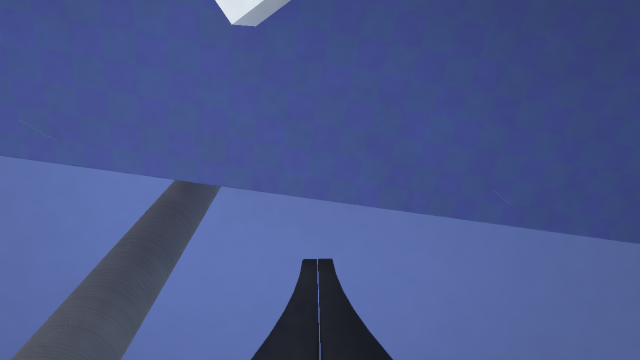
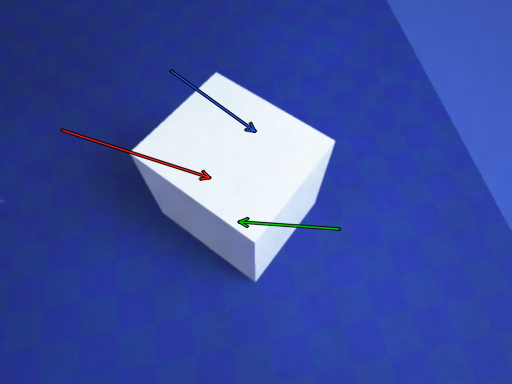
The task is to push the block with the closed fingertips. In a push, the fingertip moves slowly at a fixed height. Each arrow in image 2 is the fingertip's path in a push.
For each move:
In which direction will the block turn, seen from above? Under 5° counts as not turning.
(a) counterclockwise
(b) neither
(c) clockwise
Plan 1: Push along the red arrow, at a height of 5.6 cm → a
